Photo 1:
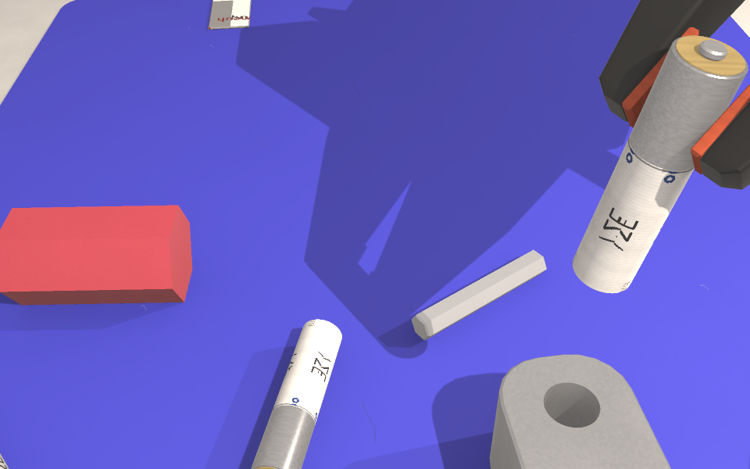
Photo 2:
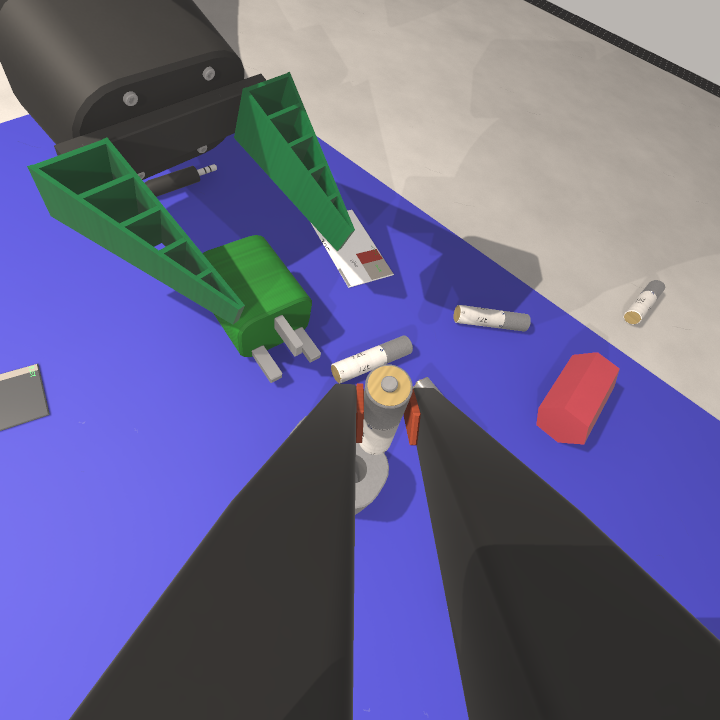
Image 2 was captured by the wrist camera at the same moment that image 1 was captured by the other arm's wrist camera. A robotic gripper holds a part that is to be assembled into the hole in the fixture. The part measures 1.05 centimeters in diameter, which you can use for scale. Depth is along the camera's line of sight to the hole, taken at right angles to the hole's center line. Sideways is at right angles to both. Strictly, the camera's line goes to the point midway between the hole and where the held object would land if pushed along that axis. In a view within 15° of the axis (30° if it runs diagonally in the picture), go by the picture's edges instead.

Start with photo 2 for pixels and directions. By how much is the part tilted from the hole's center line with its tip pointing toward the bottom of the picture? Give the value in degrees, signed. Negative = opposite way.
-3.2

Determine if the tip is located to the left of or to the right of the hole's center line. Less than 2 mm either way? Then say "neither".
neither

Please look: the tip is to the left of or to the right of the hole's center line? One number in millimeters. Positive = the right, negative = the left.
0.3

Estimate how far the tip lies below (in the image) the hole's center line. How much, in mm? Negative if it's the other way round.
-0.3
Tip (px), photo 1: (601, 271)
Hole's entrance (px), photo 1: (571, 404)
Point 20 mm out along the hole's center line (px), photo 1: (587, 338)
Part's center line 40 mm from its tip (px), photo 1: (698, 79)
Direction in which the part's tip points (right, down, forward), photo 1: [-0.14, 0.70, 0.70]
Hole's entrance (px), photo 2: (352, 468)
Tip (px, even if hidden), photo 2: (375, 438)
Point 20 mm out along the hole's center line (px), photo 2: (363, 454)
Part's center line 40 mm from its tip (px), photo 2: (387, 392)
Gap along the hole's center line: 37.0 mm
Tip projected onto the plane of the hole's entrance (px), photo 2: (353, 467)
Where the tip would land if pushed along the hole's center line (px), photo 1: (569, 404)

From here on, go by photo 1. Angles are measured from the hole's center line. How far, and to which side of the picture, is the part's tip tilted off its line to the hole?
9.6° to the left

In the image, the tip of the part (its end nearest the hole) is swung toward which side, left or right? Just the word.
left
